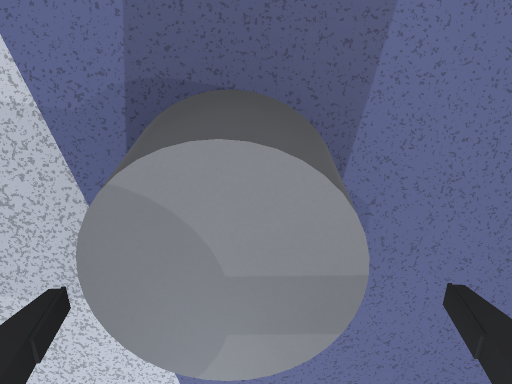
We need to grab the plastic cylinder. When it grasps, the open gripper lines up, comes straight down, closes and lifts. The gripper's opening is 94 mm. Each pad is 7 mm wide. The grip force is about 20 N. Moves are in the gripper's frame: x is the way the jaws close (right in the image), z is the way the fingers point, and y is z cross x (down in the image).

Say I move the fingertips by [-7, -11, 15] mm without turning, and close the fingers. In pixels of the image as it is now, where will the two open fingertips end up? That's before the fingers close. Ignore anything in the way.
[54, 228] and [403, 224]

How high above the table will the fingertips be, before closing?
20 mm

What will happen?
It's held firmly, and lifts cleanly.

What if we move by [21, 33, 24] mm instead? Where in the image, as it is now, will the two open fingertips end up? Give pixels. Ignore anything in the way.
[178, 330] and [461, 327]

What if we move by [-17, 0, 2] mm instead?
[6, 292] and [375, 288]

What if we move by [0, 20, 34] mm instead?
[118, 279] and [394, 276]
